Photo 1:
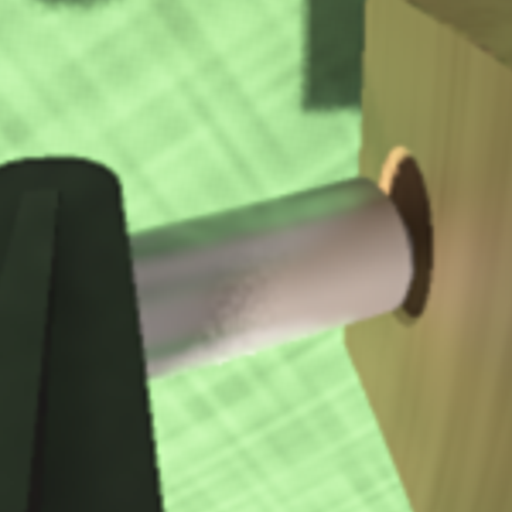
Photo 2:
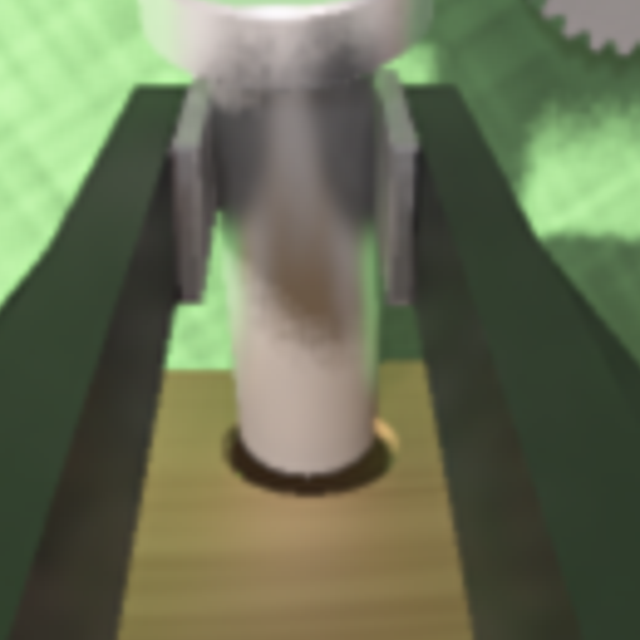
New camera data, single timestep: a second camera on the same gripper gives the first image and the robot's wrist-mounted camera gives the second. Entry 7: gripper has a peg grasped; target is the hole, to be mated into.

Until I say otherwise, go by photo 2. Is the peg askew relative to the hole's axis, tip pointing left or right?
Right

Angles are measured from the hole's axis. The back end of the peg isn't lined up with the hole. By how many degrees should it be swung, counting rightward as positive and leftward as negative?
+2°

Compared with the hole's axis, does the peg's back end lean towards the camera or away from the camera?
Towards
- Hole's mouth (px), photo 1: [402, 237]
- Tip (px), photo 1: [381, 241]
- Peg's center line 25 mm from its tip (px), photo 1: [165, 300]
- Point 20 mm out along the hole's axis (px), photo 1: [220, 246]
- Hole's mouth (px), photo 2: [309, 447]
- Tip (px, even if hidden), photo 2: [309, 430]
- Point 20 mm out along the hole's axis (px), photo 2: [310, 283]
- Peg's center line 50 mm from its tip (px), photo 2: [288, 32]
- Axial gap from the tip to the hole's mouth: 2.5 mm
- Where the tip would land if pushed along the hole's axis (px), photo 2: [309, 449]
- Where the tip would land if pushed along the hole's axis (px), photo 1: [403, 239]

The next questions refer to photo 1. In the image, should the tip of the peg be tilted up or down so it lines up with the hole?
down

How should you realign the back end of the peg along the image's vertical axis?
Tilt it up
